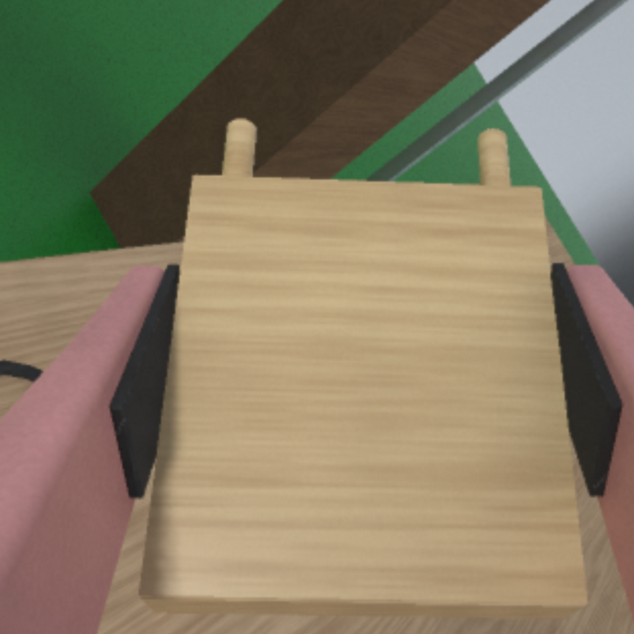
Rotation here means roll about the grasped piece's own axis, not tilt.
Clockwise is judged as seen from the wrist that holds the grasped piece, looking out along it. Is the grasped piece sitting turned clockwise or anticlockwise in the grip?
Clockwise

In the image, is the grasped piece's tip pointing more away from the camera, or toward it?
Away

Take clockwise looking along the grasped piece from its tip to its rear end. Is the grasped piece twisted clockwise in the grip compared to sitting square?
No

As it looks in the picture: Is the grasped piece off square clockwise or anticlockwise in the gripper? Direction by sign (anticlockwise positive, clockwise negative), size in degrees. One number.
-3
